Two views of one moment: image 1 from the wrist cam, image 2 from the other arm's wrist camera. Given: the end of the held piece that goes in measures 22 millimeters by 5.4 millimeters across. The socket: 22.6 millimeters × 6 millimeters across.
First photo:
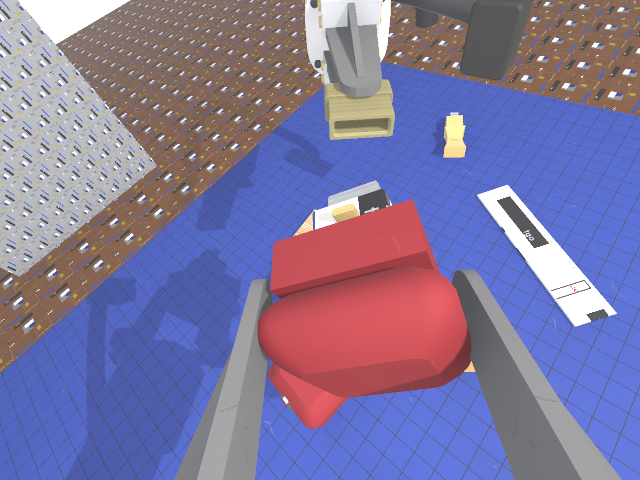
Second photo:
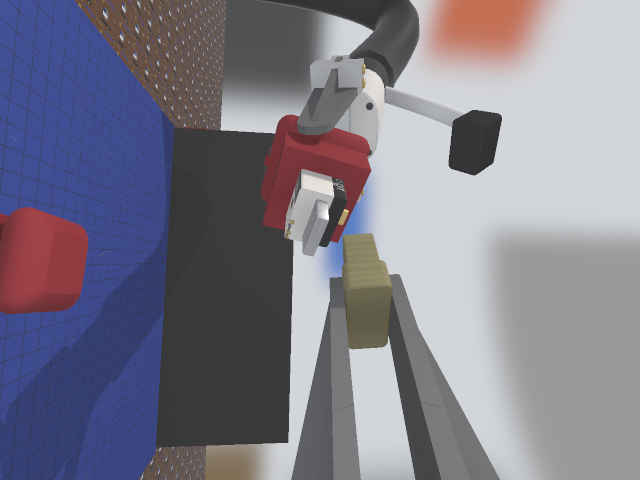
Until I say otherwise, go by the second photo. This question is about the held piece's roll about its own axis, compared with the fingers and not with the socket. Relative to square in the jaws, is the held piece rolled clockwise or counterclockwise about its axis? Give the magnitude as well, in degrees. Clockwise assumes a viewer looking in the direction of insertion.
22° counterclockwise
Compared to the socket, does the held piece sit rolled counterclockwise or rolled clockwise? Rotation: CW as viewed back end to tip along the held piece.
Counterclockwise
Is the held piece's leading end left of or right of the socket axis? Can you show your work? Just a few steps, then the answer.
Tip at (315, 238), socket at (357, 263)
Gap along the axis ≈ 22.6 mm
Pushed straight in, it lands at (316, 275)
Its miss has a component of 42.3 px left
Scale that way ≈ 2.7 px/mm
Offset = 42.3 / 2.7 = 15.7 mm
=> Left
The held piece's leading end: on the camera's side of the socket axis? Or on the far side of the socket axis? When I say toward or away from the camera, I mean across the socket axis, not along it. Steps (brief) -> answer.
The second photo: tip at (315, 238), socket at (357, 263)
The first photo: tip at (353, 192), socket at (361, 127)
Let g be the gap along the axis, d the offset away from the second photo's camera, and s the offset to the right in the second photo
s ≈ -15.7 mm
In the second photo it looks 13.6 mm out along the axis: 0.69 g - 0.72 d - 0.07 s = 13.6
In the first photo it looks -7.5 mm across the axis (right is positive): -0.98 d + 0.22 s = -7.5
Solving: g = 22.4 mm, d = 4.1 mm
=> Far side
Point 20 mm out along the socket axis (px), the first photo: (366, 158)
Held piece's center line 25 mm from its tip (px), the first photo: (359, 240)
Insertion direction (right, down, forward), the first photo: [-0.02, -0.79, 0.61]
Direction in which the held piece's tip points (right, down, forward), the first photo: [-0.02, -0.79, 0.61]
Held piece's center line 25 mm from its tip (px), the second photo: (314, 206)
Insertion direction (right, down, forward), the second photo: [0.02, 0.61, -0.79]
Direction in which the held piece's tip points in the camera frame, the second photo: [0.02, 0.61, -0.79]
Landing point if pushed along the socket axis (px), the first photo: (349, 157)
